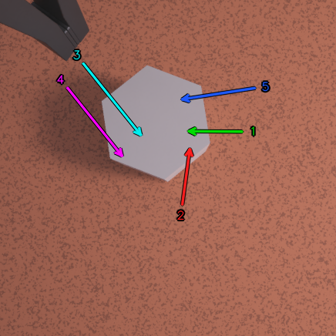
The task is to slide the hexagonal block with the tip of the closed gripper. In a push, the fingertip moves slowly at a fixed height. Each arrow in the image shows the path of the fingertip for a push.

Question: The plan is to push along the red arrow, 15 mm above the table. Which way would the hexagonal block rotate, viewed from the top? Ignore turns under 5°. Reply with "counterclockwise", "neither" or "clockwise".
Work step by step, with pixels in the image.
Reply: The push goes from (182, 204) to (189, 149).
In the image, it goes mostly up.
The center of mass is at (158, 128).
The push's line passes right of the center of mass.
Pushing up, right of the center of mass, turns it counterclockwise.
Answer: counterclockwise
